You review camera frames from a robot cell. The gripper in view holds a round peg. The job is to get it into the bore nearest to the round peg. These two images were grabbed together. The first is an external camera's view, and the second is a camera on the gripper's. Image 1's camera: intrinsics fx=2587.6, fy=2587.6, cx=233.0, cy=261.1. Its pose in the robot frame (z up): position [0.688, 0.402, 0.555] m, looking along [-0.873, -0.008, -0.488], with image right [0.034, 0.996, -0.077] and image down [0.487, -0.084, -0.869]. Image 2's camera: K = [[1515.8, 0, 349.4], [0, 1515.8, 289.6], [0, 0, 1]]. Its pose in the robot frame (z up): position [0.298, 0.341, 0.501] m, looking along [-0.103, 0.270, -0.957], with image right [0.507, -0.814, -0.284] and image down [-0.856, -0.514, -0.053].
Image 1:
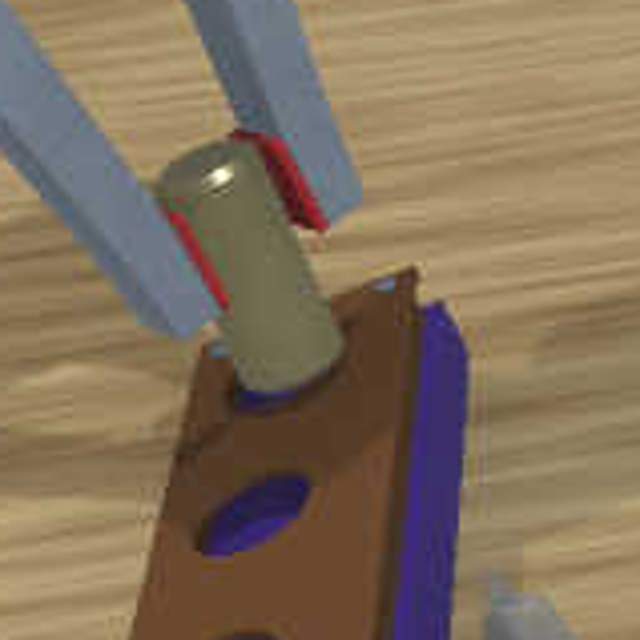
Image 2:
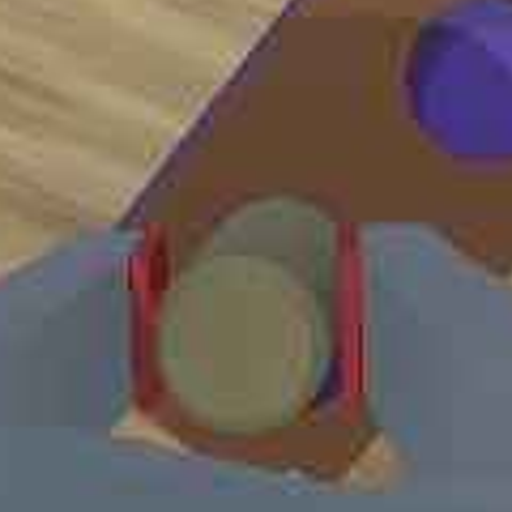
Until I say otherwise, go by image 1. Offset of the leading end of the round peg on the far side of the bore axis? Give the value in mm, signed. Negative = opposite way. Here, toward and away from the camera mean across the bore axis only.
-9.7
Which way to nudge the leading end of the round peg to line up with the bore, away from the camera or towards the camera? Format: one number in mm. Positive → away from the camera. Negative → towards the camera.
9.7
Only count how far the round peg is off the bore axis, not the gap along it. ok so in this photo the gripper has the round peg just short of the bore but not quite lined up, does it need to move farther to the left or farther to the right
farther to the left
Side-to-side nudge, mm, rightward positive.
-3.2 mm
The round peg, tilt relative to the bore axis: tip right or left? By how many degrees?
left, 5°
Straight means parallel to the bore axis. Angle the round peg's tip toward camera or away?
away
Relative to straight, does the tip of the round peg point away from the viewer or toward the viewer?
toward
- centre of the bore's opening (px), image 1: (277, 370)
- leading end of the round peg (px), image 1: (296, 368)
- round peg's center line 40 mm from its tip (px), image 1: (212, 185)
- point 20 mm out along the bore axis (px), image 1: (230, 287)
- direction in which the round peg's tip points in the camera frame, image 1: [0.39, 0.85, 0.35]
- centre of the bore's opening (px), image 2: (283, 334)
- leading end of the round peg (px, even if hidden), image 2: (282, 269)
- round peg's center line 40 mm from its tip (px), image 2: (242, 338)
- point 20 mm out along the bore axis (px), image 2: (279, 369)
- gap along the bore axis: 3.1 mm
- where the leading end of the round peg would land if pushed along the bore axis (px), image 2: (282, 265)
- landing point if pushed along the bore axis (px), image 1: (303, 381)
